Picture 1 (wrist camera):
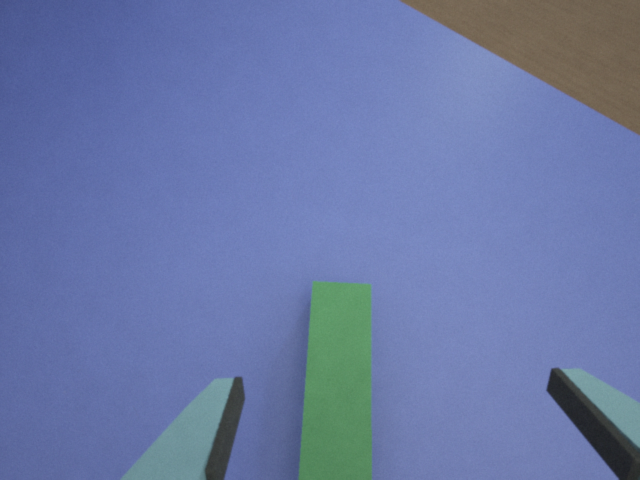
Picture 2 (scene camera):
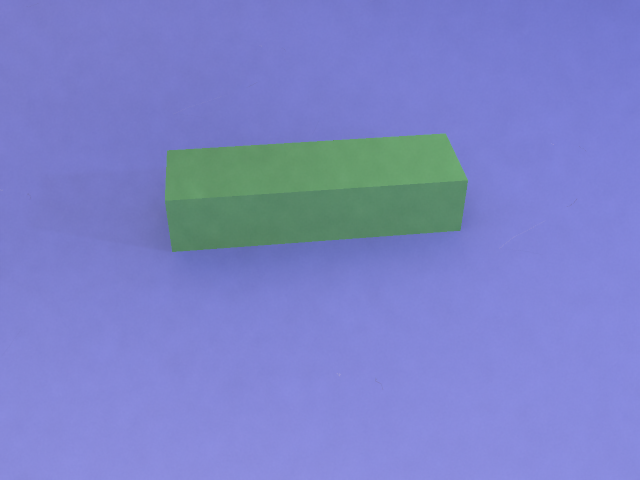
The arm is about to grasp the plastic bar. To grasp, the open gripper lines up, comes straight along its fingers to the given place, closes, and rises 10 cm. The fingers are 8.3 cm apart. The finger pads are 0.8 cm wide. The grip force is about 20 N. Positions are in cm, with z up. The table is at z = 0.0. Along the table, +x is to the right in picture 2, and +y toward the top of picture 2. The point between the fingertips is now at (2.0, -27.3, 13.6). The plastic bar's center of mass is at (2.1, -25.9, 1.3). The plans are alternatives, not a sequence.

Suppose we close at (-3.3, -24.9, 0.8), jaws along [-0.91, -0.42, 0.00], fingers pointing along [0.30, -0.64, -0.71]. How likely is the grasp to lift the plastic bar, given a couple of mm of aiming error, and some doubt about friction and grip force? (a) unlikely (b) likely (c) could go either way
a

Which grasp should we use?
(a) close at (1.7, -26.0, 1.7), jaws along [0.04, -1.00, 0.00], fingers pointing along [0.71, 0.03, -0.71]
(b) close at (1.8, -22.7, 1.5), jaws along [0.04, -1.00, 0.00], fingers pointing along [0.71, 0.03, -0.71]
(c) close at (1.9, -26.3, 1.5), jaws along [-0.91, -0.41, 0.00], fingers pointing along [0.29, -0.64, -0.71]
(a)

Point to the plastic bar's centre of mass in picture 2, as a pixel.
(313, 190)

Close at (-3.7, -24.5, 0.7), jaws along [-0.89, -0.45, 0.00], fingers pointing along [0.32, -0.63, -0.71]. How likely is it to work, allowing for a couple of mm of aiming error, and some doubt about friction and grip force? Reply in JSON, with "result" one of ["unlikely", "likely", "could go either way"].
{"result": "unlikely"}

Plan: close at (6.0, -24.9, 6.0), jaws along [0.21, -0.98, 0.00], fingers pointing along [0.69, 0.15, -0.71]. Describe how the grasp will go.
The fingers miss it, and close on air.

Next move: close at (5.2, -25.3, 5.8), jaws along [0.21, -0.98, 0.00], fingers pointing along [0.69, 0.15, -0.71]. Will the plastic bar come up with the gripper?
No.

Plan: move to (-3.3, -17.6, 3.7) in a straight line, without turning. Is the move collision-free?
Yes

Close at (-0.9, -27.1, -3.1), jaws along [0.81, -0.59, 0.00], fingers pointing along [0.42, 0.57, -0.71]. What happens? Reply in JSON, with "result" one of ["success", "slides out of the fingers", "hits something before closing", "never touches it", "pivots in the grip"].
{"result": "hits something before closing"}

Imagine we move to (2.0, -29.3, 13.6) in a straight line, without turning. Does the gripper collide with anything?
No.
